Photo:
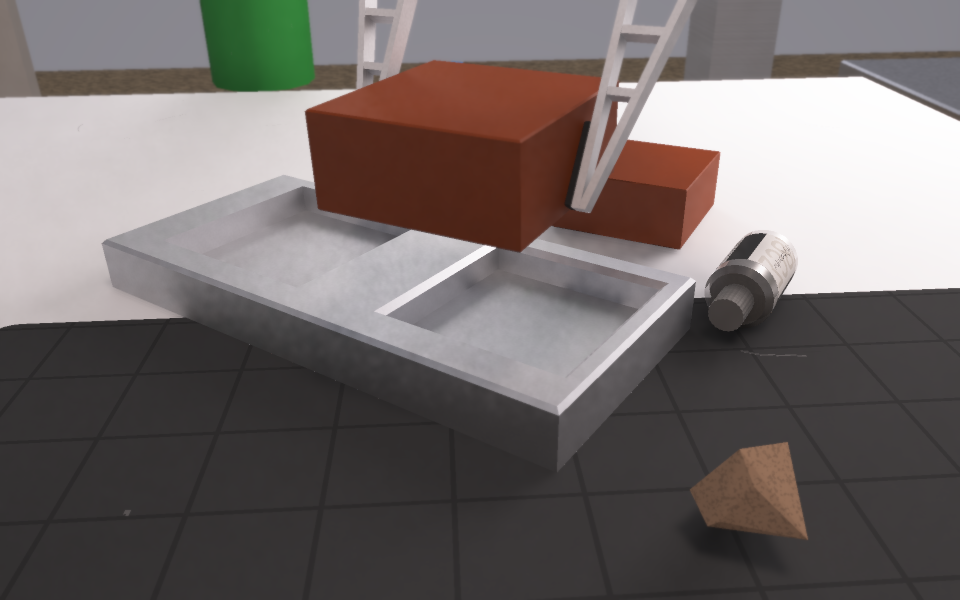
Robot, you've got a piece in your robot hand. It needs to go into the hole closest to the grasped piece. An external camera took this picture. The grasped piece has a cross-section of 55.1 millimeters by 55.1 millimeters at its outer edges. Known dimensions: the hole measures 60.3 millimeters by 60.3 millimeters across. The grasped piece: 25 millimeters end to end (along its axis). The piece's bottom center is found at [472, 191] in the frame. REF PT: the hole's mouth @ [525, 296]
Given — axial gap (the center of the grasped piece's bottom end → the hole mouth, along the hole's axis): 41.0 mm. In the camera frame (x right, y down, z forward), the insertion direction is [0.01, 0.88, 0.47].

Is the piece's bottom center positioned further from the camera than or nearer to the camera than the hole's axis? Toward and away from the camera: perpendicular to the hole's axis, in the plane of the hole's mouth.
Nearer

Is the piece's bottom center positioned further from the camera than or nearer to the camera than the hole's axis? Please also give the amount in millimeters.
Nearer, 20.6 mm

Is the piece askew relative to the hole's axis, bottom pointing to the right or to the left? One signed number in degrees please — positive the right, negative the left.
1

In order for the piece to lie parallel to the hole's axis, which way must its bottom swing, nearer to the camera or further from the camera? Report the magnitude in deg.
Nearer, 1°

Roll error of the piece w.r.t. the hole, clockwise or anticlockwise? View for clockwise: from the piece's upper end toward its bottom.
Anticlockwise
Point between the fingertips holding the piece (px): [464, 189]
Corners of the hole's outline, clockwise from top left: [383, 310], [498, 241], [660, 284], [563, 372]
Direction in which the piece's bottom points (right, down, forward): [0.02, 0.87, 0.49]
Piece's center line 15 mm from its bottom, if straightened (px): [471, 133]
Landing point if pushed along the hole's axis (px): [475, 331]
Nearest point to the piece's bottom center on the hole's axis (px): [527, 165]
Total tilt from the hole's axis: 2°
